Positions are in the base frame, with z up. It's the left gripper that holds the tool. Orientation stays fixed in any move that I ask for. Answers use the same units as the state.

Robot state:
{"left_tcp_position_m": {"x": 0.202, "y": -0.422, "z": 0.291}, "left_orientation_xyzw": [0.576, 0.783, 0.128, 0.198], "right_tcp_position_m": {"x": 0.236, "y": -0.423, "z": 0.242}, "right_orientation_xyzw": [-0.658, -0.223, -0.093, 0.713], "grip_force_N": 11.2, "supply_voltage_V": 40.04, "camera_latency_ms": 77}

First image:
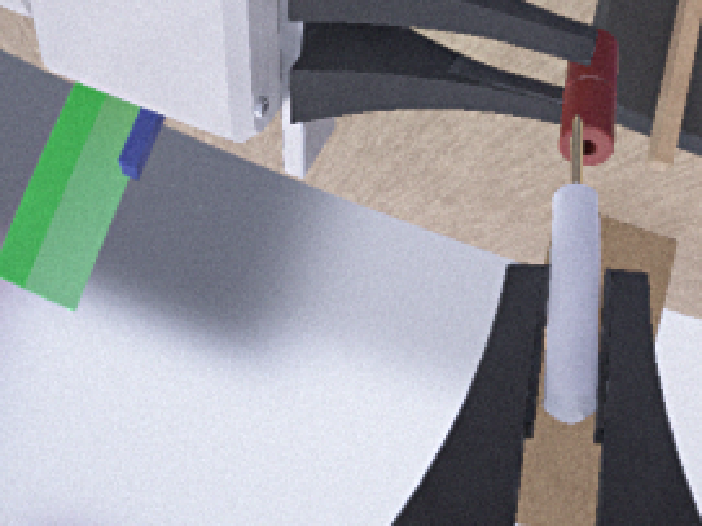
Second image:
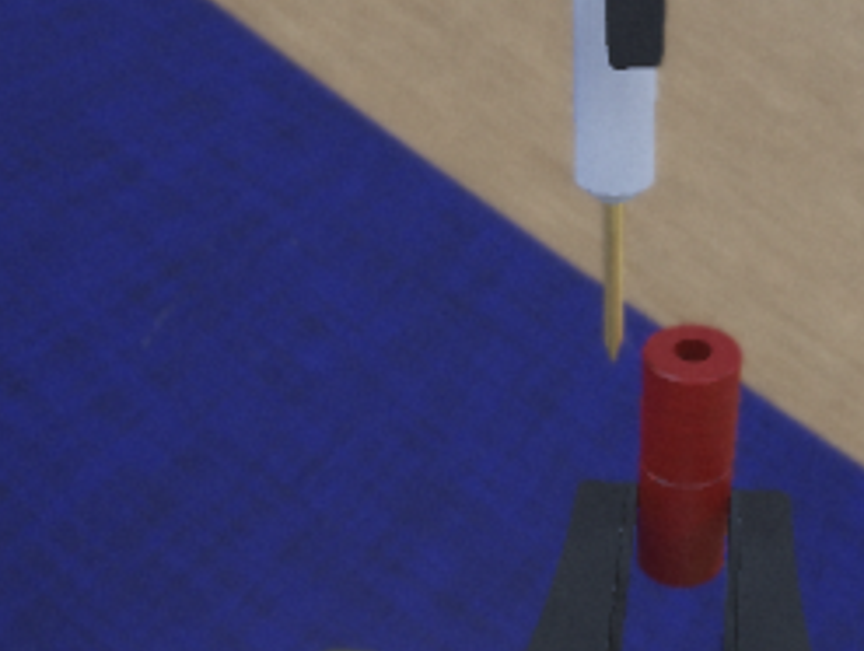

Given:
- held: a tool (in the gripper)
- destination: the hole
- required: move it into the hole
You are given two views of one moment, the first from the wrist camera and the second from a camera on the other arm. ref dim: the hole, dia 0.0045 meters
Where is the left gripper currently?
{"x": 0.202, "y": -0.422, "z": 0.291}

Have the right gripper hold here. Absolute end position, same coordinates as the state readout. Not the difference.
{"x": 0.236, "y": -0.423, "z": 0.242}

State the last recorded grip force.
11.2 N
